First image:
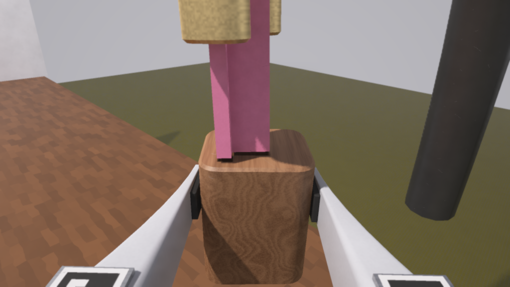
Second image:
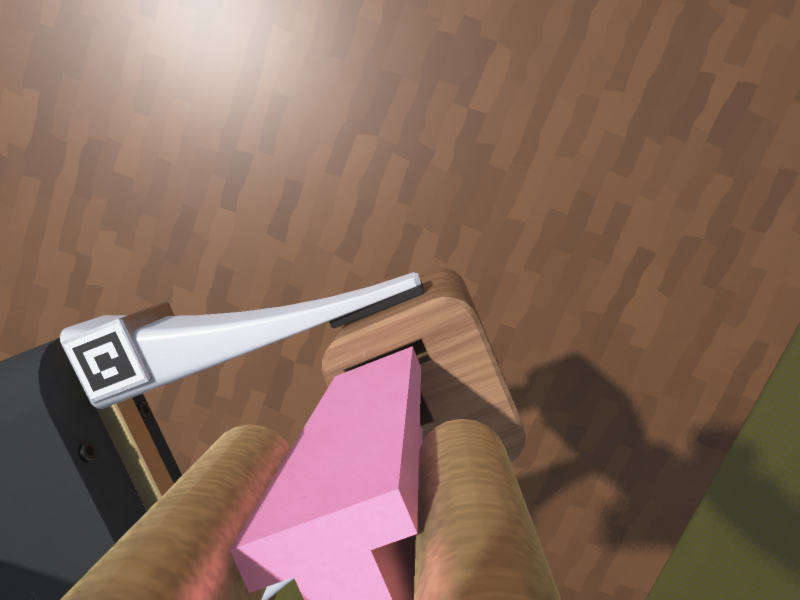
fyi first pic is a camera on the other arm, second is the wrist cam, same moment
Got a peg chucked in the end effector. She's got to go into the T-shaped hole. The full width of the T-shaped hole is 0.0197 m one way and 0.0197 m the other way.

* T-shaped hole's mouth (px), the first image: [244, 149]
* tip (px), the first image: [244, 147]
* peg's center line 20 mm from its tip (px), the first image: [242, 97]
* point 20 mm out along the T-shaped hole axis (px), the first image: [244, 102]
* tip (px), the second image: [389, 399]
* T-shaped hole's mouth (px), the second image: [399, 392]
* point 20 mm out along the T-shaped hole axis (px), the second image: [393, 426]
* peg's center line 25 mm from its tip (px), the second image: [380, 441]
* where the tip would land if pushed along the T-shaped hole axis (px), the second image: [390, 395]
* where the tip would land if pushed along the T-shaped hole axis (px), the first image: [244, 152]
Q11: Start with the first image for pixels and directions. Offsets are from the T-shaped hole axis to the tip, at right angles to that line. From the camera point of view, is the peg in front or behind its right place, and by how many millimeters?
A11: In front, 2 mm
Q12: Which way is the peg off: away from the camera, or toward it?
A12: toward
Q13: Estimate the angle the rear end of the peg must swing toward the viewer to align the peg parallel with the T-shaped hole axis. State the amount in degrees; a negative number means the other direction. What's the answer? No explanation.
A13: +2
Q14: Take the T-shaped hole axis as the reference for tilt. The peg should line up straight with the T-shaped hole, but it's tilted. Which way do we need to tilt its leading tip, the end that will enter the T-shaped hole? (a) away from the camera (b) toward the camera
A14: a
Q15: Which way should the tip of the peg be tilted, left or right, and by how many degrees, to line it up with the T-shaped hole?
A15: Left, 2 degrees
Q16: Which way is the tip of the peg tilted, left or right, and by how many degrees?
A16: Right, 2 degrees
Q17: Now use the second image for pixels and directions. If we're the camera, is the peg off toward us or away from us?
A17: away from us
